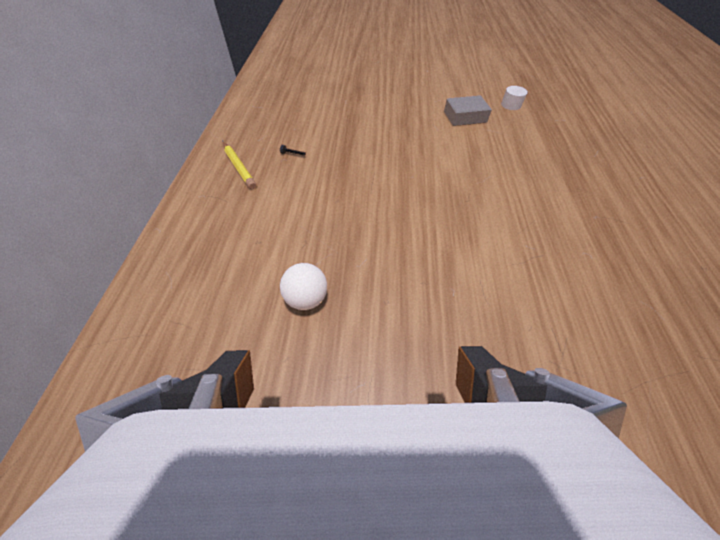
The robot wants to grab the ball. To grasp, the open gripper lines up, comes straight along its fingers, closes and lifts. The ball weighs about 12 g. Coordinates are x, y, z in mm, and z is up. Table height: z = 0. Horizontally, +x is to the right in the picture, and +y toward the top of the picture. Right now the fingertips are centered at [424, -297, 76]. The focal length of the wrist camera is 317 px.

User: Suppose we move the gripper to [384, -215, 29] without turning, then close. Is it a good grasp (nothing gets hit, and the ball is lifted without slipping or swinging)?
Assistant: Yes.

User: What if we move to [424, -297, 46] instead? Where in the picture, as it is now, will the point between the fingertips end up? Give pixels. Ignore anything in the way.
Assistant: [355, 386]

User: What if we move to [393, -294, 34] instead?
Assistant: [296, 386]

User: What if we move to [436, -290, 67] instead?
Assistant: [380, 360]

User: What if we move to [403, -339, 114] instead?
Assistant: [267, 491]

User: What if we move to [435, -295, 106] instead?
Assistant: [384, 337]

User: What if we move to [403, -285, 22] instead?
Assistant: [320, 376]

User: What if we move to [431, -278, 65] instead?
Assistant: [368, 338]

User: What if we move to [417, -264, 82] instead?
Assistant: [339, 294]
